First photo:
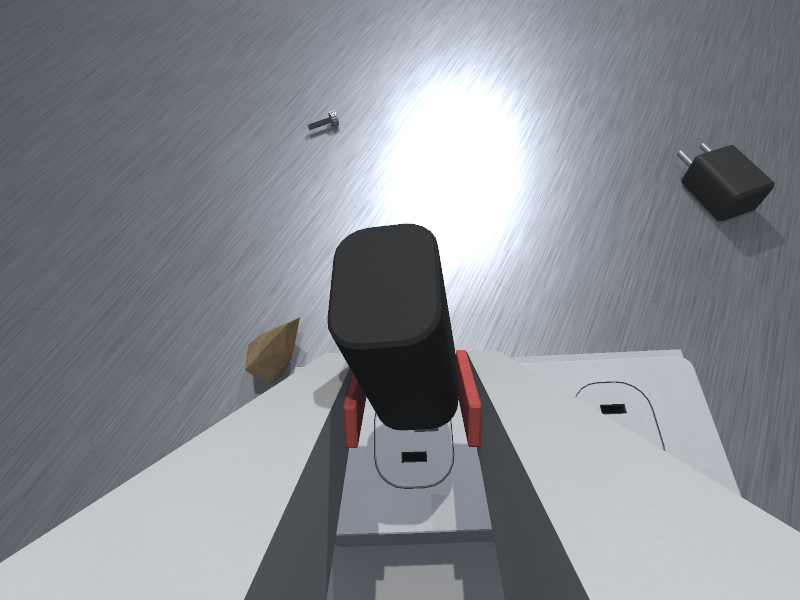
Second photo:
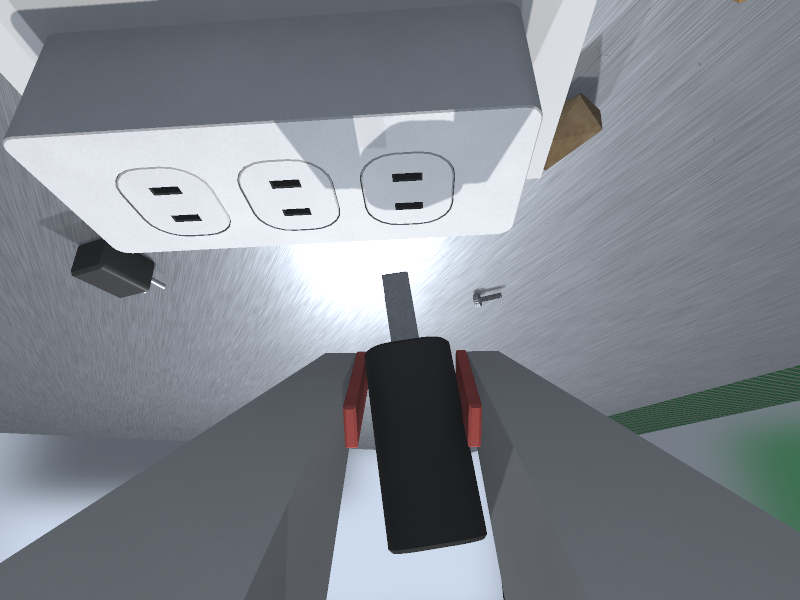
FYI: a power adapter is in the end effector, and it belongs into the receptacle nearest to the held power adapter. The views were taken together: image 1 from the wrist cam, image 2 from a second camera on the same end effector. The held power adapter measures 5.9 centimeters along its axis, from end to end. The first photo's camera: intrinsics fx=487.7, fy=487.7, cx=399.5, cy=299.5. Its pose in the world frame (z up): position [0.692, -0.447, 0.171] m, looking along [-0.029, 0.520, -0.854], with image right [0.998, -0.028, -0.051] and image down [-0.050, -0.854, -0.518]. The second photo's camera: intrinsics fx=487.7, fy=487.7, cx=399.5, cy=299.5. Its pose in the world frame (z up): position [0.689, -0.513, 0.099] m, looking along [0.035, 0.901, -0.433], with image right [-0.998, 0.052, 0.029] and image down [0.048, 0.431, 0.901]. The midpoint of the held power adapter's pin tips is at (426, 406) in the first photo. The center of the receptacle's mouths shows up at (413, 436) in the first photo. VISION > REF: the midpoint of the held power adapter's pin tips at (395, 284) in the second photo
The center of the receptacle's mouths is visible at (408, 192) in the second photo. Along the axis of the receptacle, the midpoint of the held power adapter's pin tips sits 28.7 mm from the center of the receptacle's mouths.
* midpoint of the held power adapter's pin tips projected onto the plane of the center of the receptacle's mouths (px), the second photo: (392, 193)
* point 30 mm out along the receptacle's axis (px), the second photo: (412, 288)

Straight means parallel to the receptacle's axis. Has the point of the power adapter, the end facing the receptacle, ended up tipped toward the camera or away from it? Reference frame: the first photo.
Toward the camera
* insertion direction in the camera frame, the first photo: [0.05, 0.52, 0.85]
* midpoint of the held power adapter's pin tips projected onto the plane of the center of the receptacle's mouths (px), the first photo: (426, 436)
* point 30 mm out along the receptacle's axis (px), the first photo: (410, 406)
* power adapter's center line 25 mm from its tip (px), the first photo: (412, 366)

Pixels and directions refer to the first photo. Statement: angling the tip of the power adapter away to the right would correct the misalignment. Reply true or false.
false

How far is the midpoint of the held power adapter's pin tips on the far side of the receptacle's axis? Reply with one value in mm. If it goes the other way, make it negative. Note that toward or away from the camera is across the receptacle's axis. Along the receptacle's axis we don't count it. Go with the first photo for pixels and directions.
0

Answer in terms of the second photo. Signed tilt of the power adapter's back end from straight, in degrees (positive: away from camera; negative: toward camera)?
+3°

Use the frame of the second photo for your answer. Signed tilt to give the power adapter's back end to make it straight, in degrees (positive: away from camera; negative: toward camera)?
-3°
